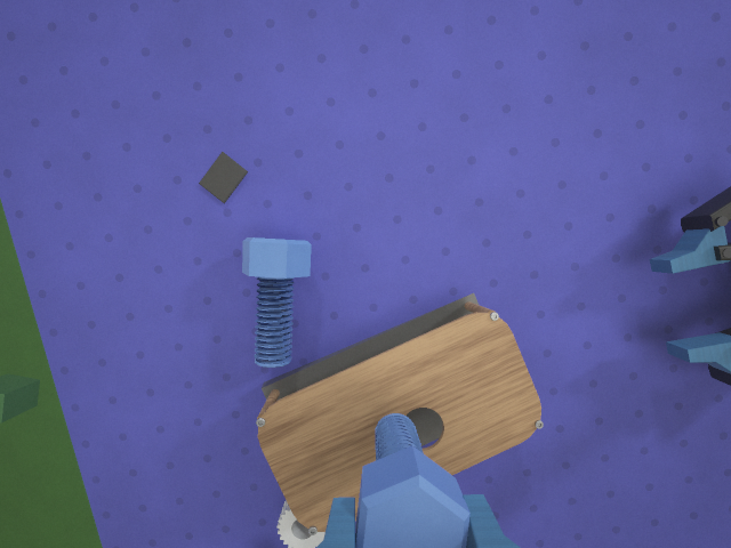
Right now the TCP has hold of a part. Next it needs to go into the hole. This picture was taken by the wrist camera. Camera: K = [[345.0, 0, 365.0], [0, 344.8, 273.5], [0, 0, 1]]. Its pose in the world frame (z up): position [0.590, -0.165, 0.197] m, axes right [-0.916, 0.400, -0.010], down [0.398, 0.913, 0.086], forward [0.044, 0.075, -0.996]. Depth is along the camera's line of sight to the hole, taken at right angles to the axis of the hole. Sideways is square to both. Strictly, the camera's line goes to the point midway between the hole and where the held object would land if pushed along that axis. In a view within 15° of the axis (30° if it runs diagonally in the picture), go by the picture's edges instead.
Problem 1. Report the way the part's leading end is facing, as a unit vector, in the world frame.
[0.03, 0.08, -1.00]
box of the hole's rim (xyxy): [400, 407, 444, 450]
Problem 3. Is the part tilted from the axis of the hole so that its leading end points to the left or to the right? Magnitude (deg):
right, 3°
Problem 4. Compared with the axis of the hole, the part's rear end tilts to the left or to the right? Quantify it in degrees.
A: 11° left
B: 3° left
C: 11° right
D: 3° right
B
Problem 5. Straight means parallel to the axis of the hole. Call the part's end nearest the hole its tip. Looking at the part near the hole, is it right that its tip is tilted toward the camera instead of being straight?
No
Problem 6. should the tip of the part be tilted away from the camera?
no
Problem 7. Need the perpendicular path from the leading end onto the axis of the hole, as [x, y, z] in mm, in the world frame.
[-12.1, 5.3, -1.0]
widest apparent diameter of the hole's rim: 45 px
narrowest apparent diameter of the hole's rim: 42 px
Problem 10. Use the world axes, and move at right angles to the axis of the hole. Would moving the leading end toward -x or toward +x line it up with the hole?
-x
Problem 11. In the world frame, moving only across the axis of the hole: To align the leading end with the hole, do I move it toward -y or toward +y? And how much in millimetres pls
+y, 5.3 mm
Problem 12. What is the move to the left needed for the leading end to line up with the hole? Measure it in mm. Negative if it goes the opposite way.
-12.4
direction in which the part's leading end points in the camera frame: [0.02, 0.00, 1.00]
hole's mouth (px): (422, 429)
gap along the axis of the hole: 2.7 mm
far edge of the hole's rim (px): (429, 449)
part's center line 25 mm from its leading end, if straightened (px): (405, 465)
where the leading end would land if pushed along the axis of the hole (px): (394, 430)
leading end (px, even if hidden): (395, 433)
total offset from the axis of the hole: 13.2 mm
